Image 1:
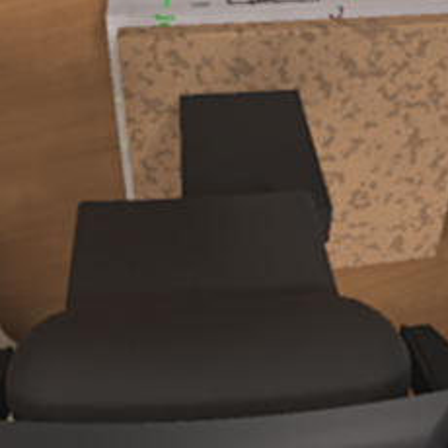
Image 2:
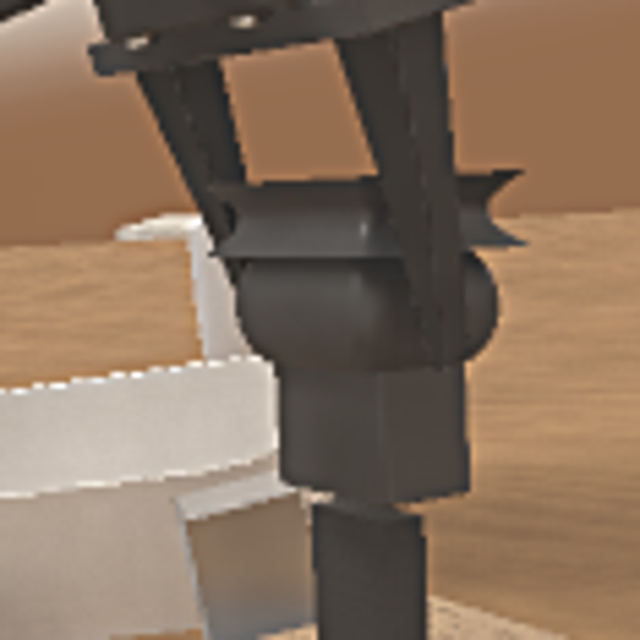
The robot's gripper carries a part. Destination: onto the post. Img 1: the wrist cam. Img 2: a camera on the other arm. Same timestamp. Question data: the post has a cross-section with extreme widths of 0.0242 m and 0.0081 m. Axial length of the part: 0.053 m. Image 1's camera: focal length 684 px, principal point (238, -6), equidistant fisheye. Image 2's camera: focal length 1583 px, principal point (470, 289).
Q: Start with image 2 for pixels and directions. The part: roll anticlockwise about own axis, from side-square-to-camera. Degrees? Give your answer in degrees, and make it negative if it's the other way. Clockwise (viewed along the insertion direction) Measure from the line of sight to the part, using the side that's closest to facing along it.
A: 34.0
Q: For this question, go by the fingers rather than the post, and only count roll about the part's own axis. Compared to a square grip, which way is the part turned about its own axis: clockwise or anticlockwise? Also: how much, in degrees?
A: 0.6° clockwise
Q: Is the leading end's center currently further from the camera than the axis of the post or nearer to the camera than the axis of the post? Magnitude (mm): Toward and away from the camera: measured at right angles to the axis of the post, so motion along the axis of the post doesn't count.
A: 11 mm nearer
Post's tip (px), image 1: (257, 231)
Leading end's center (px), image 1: (196, 239)
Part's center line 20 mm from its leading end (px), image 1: (204, 345)
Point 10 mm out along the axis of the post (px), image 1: (264, 276)
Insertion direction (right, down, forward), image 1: [-0.08, -0.41, 0.91]
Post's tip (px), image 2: (365, 509)
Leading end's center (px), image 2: (373, 487)
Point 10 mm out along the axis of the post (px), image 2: (362, 454)
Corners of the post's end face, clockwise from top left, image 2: (309, 503), (346, 496), (424, 515), (386, 523)
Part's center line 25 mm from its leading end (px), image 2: (366, 343)
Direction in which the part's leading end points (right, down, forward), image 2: [0.05, 1.00, 0.07]
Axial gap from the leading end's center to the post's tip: 6 mm
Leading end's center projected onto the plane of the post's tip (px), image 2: (374, 522)
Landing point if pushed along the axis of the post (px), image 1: (195, 212)
